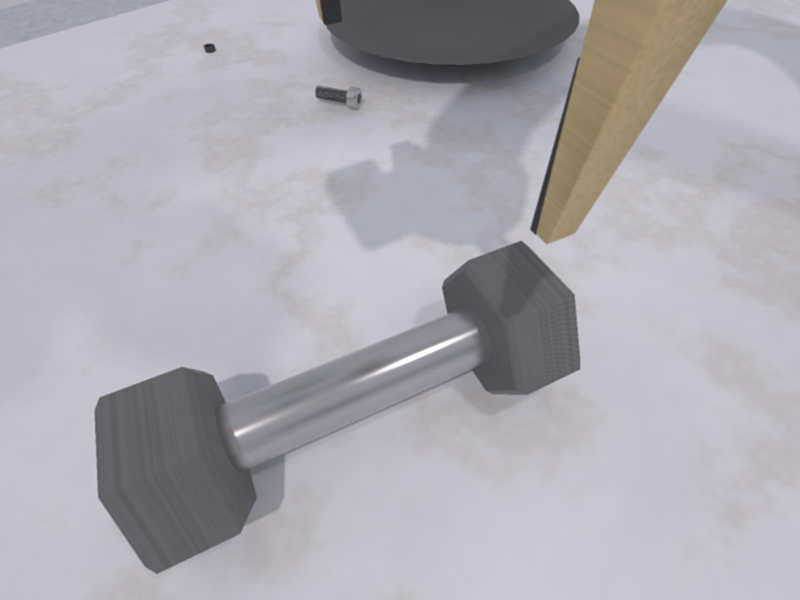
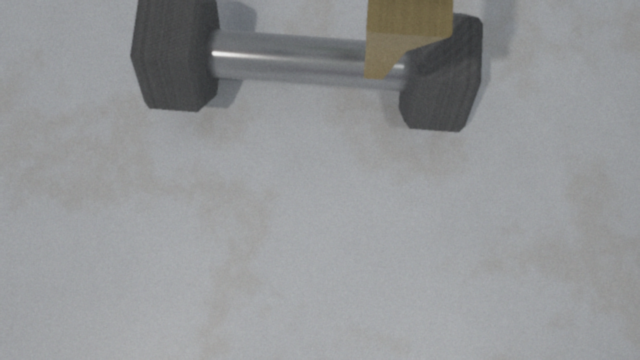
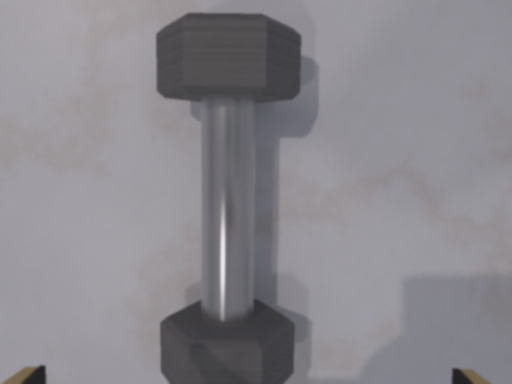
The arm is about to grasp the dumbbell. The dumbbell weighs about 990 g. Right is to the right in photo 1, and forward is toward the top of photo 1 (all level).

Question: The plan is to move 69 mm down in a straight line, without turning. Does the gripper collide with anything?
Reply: No
